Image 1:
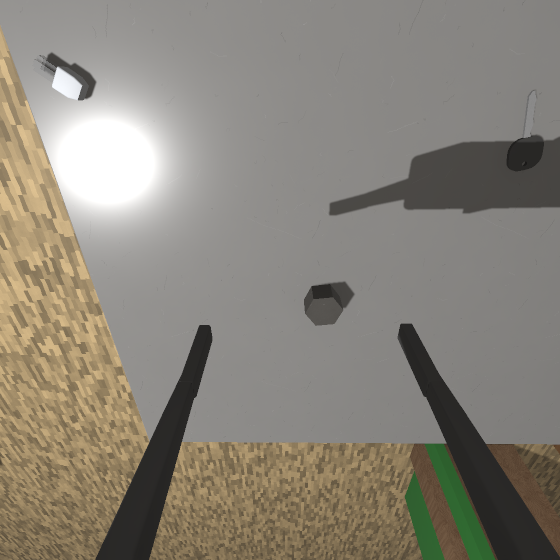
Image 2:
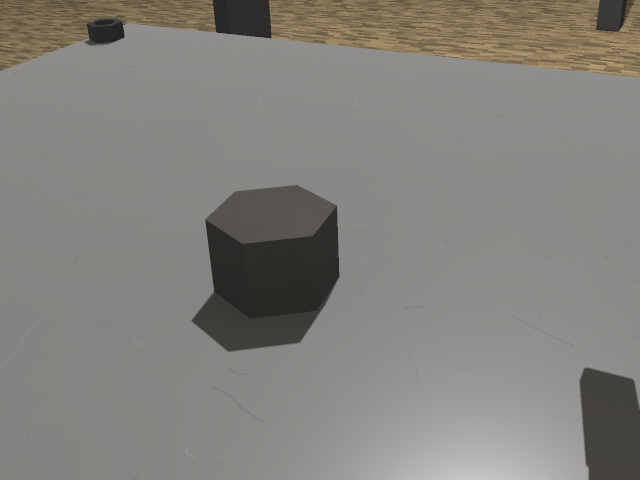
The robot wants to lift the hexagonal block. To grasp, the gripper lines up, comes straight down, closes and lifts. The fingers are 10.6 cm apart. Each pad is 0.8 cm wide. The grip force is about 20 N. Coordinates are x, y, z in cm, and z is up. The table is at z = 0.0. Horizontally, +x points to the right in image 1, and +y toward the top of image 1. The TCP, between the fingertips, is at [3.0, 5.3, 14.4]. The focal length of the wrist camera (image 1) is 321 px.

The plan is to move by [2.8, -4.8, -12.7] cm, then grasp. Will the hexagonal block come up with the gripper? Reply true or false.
false
